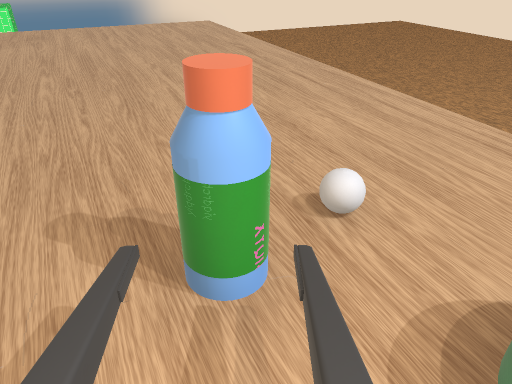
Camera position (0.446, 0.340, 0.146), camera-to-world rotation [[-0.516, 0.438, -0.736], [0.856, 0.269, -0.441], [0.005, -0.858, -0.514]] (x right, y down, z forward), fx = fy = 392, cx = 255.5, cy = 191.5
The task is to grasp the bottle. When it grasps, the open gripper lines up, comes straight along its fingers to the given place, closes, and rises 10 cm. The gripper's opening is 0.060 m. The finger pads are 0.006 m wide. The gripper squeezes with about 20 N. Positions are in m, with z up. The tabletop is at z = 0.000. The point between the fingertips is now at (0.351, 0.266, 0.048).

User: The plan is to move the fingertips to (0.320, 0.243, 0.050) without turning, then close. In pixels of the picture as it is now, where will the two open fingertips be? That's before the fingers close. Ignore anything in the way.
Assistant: (153, 195) and (281, 194)

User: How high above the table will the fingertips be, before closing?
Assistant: 0.050 m

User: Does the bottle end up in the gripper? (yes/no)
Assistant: yes
